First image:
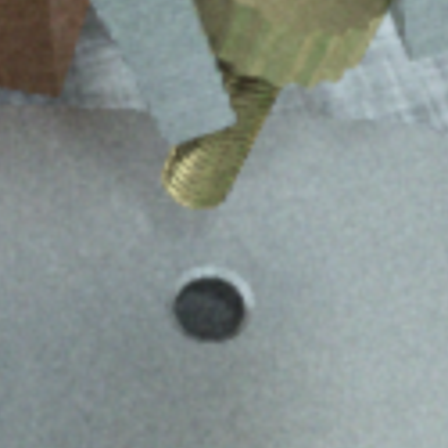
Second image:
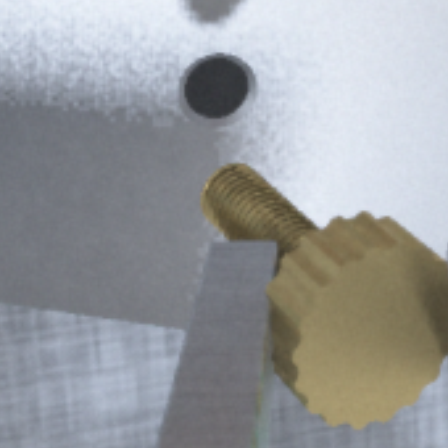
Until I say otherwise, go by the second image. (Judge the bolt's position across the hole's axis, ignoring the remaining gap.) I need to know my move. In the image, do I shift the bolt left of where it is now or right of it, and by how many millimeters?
Right of it, 2 mm

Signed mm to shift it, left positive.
-2 mm

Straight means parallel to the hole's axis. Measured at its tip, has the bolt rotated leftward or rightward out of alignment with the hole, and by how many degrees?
Leftward, 17°

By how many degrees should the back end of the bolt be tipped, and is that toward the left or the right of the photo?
17°, toward the left.
